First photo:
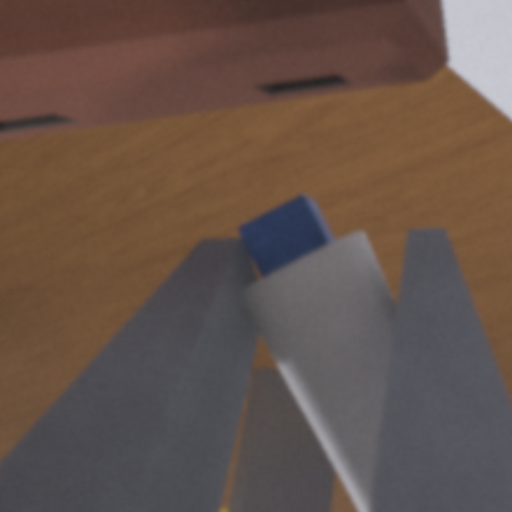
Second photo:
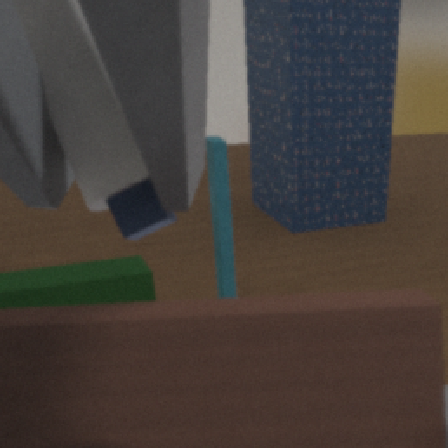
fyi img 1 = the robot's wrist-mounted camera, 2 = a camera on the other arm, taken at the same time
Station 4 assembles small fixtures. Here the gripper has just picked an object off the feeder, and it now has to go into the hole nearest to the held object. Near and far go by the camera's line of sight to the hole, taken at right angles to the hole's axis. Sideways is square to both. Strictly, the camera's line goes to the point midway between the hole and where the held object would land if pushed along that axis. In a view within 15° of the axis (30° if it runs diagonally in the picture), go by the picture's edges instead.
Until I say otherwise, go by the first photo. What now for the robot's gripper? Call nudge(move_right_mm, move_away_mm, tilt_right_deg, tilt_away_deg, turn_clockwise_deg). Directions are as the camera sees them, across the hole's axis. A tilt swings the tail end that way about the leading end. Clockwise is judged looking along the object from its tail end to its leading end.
nudge(3.6, -5.4, -19, 9, -5)
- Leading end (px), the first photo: (275, 212)
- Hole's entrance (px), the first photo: (303, 85)
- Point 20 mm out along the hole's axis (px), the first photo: (331, 318)
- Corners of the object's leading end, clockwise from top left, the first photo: (236, 227), (303, 192), (313, 197), (249, 231)
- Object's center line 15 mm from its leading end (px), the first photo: (351, 361)
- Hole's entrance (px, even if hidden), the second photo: (107, 308)
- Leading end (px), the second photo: (151, 229)
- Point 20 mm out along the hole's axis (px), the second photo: (91, 143)
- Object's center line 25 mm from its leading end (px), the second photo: (61, 40)
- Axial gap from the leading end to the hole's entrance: 10 mm
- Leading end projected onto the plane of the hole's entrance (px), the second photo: (157, 307)
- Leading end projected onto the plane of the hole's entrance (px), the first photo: (262, 101)
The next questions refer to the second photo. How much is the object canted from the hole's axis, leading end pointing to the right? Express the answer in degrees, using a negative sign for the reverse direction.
20
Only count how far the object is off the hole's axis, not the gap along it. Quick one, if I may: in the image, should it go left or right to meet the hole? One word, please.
left
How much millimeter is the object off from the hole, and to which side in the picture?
6 mm to the right
